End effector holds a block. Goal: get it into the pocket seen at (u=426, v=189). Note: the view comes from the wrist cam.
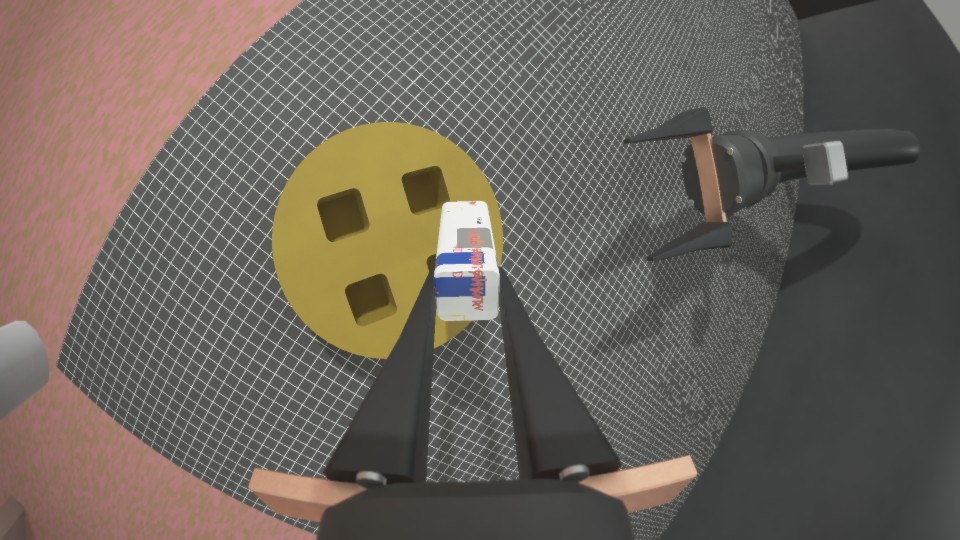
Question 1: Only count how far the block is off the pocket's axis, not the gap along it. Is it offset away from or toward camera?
Away

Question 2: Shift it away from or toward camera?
Toward

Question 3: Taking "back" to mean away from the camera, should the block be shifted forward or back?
forward

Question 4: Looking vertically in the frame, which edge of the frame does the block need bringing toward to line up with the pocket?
The top edge

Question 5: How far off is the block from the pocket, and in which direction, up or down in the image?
22 mm down

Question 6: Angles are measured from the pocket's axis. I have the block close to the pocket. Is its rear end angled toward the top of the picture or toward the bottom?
Bottom

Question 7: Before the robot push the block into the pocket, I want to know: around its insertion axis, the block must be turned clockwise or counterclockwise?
Counterclockwise

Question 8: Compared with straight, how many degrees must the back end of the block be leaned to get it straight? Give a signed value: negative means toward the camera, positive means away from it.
+29°
